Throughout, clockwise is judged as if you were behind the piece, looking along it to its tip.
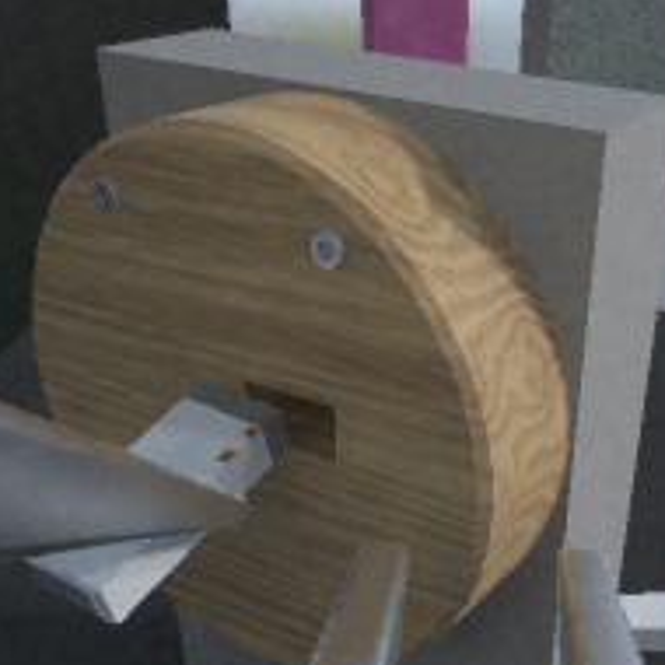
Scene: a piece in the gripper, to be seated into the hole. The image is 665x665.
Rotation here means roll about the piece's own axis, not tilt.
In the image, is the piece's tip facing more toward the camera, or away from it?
away
